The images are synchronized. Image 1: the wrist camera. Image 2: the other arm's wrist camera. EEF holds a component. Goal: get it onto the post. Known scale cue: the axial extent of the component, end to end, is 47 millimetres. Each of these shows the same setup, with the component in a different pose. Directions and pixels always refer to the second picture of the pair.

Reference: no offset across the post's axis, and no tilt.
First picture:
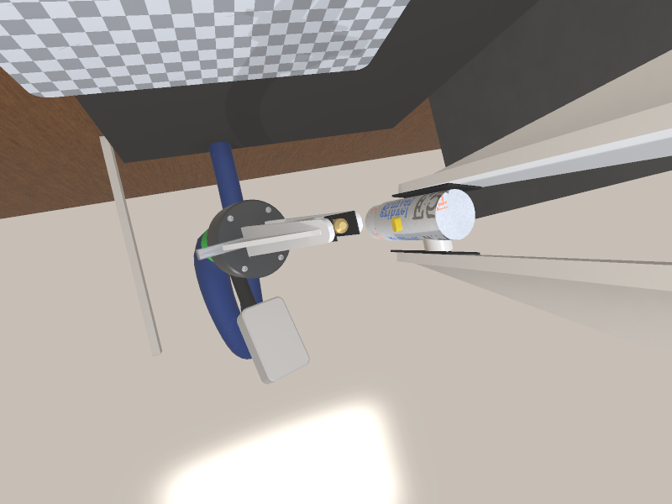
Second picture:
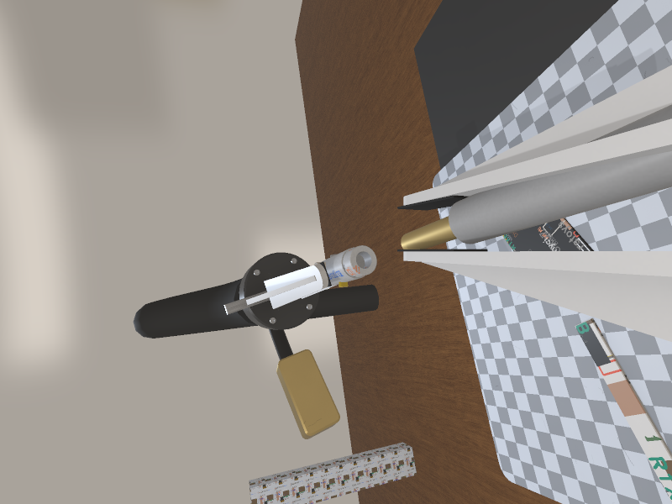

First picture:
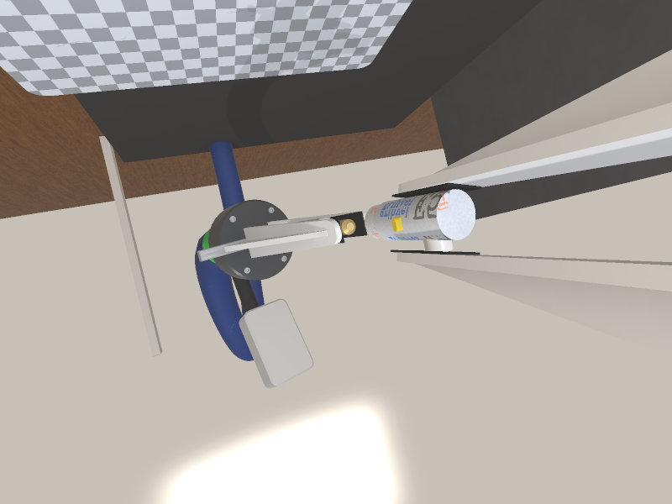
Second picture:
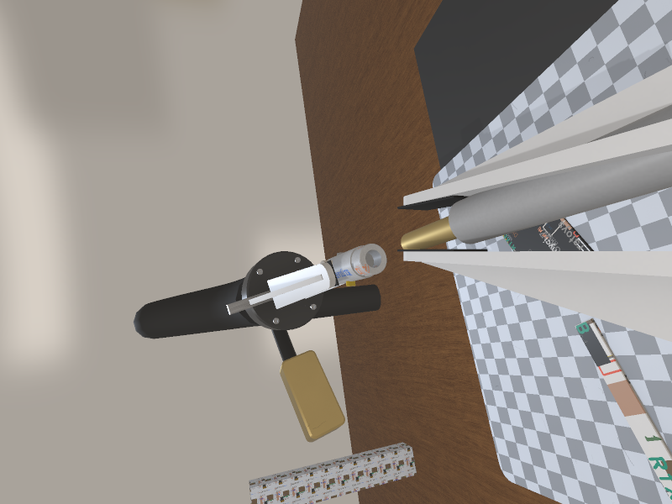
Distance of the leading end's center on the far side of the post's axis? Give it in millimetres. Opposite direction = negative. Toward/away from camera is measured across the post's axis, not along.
1
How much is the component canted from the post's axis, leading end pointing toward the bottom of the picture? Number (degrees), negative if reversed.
1
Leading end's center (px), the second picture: (373, 258)
